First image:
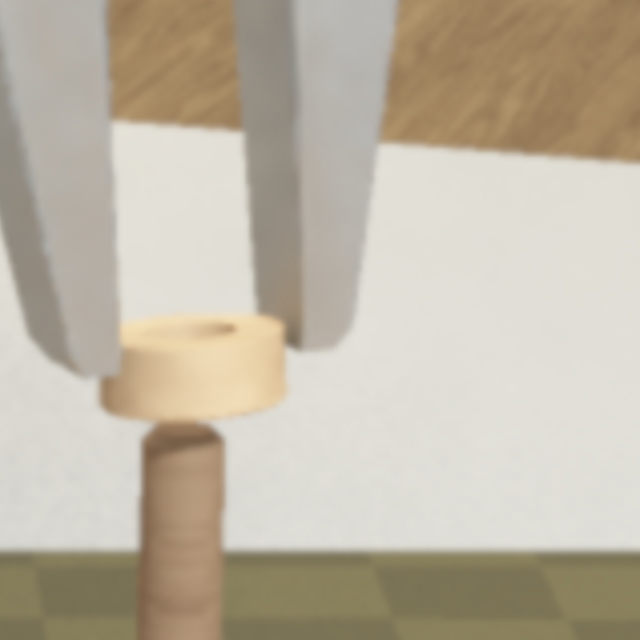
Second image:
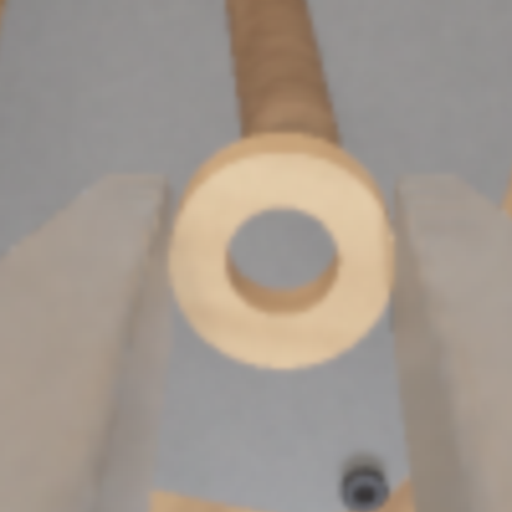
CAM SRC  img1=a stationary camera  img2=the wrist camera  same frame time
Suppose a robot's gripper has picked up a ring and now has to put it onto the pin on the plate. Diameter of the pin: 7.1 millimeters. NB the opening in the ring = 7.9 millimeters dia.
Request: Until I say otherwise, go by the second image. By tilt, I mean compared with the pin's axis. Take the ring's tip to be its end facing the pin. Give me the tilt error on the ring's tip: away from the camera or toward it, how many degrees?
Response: Away from the camera, 6°

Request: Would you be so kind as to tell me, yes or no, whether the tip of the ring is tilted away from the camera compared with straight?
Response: Yes

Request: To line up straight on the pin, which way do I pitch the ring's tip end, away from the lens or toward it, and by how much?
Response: Toward the lens, 6°

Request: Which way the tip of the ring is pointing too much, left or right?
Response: It points too much to the right.

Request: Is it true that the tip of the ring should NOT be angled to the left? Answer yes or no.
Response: no

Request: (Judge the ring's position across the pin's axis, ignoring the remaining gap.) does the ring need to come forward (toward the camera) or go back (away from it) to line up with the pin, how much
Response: forward, 4.9 mm

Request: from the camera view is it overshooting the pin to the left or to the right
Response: to the left

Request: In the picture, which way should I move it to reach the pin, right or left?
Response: right

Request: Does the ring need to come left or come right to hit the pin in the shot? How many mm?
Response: Right, 1.8 mm
